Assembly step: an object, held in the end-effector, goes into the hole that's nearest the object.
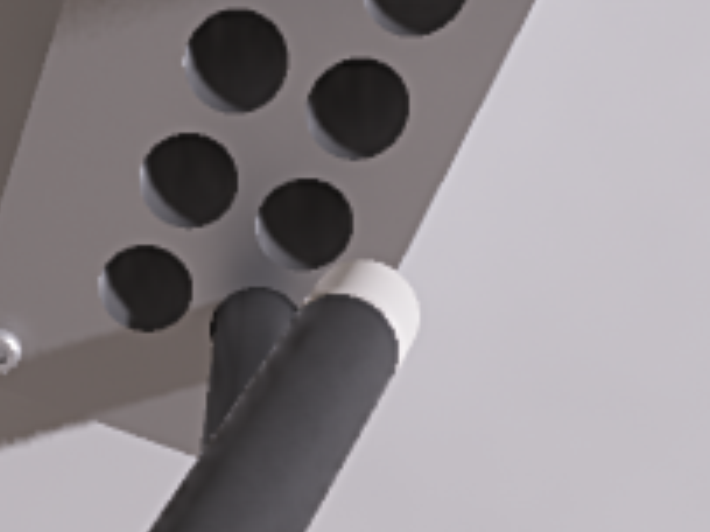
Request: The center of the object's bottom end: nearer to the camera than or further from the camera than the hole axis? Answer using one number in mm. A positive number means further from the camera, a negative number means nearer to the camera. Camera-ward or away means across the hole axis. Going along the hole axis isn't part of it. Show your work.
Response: Leading end at (366, 309), hole at (357, 109)
Gap along the axis ≈ 46.0 mm
Pushed straight in, it lands at (365, 110)
Its miss has a component of 1.0 px further from the camera
Scale that way ≈ 8.74 px/mm
Offset = 1.0 / 8.74 = 0.1 mm
=> 0.1

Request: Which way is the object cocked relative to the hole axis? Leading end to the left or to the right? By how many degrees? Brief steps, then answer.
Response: Leading end at (366, 309)
30 mm back along its center line: (273, 460)
If it were straight, that would be at (368, 488)
The difference has a component of 94.7 px to the left
At about 12.18 px/mm, that's 94.7 / 12.18 = 7.8 mm
Its rear end leans asin(7.8 / 30) = 15° that way, so its leading end points to the right
=> right, 15 degrees

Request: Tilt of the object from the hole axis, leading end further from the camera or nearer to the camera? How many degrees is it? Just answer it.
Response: further, 5 degrees

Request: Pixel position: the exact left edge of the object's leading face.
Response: (323, 307)
